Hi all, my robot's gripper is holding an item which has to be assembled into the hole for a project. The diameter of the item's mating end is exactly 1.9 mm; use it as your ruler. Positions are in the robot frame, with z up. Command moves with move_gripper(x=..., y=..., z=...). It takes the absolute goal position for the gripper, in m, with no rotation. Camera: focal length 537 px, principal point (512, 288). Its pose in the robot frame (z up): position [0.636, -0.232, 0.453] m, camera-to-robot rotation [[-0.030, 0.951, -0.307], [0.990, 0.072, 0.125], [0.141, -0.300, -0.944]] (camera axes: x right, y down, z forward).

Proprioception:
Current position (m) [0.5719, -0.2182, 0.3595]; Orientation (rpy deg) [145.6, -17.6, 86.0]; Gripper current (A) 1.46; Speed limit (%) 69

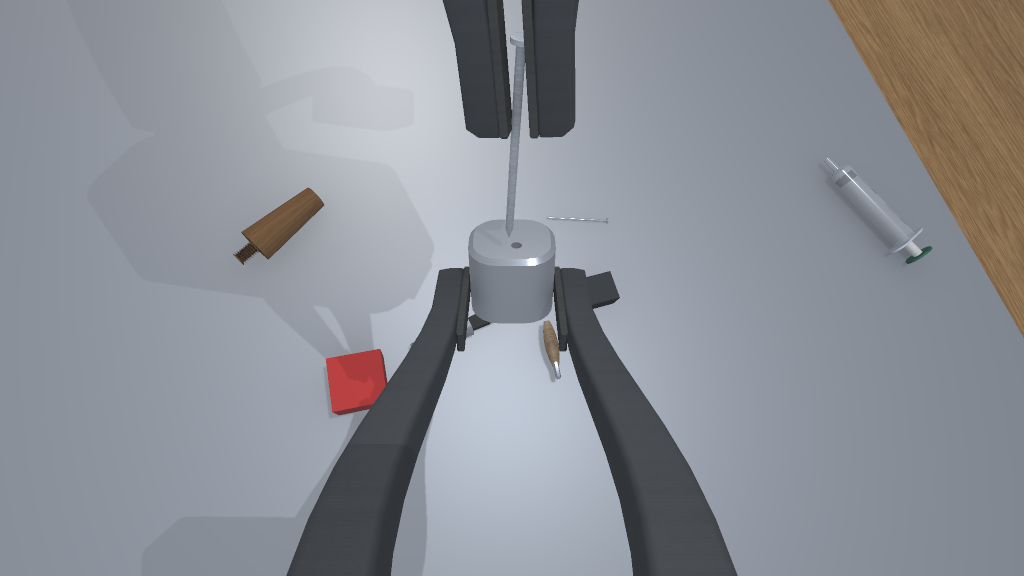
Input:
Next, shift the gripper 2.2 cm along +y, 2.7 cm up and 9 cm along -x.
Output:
move_gripper(x=0.4819, y=-0.1962, z=0.3865)
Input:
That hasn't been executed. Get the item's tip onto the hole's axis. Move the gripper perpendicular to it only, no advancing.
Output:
move_gripper(x=0.5699, y=-0.2162, z=0.3585)
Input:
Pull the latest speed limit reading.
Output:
69%
